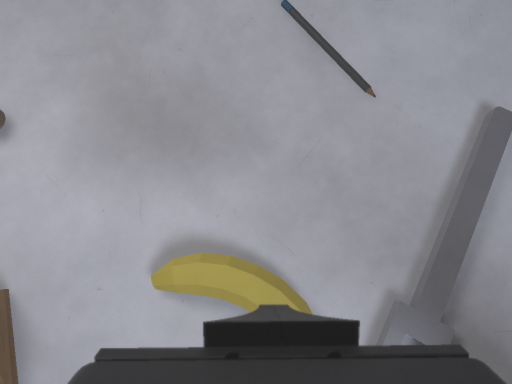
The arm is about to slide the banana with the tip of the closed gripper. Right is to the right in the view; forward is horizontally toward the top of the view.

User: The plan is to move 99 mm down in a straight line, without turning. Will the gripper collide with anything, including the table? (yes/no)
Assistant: yes
